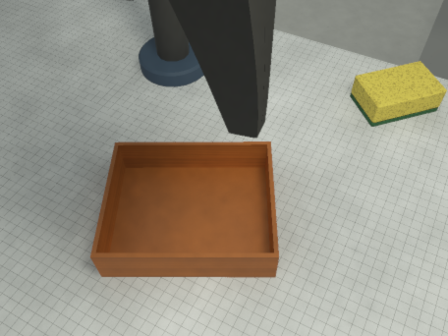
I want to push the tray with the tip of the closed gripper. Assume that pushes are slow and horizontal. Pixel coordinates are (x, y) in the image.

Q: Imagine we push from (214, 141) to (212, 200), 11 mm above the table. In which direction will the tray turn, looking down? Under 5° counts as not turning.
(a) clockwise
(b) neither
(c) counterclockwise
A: a
